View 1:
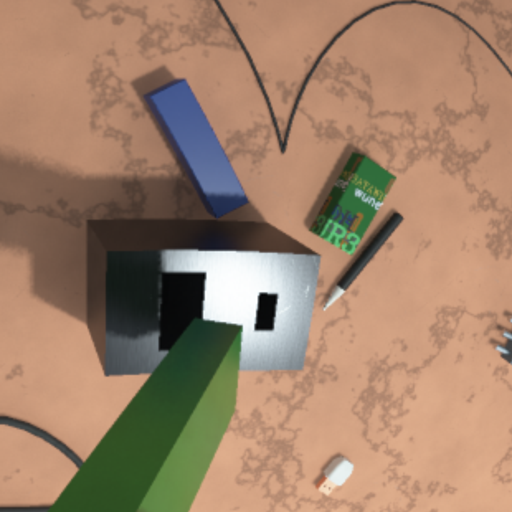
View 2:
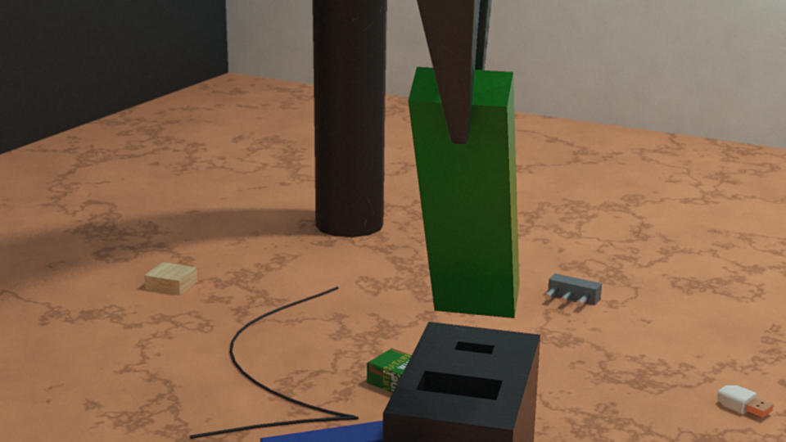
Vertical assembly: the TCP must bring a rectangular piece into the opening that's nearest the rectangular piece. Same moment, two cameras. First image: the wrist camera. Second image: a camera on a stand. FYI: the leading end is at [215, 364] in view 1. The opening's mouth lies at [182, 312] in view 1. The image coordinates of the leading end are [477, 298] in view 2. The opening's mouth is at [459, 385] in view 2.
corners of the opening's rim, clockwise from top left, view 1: [162, 271], [206, 271], [200, 350], [158, 351]
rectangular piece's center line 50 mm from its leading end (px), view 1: [184, 418]
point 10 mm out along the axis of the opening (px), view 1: [187, 319]
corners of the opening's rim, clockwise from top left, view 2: [424, 370], [503, 380], [496, 400], [415, 389]
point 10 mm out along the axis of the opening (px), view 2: [460, 367]
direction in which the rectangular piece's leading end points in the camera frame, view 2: [0.10, 0.64, 0.76]
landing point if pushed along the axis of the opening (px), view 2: [473, 384]
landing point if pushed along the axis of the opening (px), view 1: [186, 324]

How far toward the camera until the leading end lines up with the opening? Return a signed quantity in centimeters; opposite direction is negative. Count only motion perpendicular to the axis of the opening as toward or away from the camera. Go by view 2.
0.18

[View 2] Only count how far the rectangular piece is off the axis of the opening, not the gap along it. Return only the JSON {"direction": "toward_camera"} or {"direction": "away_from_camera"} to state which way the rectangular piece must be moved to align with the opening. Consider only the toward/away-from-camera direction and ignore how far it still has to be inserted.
{"direction": "toward_camera"}

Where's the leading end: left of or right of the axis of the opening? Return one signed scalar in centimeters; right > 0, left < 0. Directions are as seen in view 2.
0.69

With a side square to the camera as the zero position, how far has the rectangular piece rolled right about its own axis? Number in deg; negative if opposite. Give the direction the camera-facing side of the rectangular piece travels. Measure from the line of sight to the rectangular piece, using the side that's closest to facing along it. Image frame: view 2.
-12

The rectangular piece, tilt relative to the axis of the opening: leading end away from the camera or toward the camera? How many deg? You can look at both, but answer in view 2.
away, 30°

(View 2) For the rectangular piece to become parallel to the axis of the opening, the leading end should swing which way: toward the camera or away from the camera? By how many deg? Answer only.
toward, 30°

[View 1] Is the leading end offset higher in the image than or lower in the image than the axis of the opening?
lower

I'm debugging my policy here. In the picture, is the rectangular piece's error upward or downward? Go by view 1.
Downward

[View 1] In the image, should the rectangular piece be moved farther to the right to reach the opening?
No
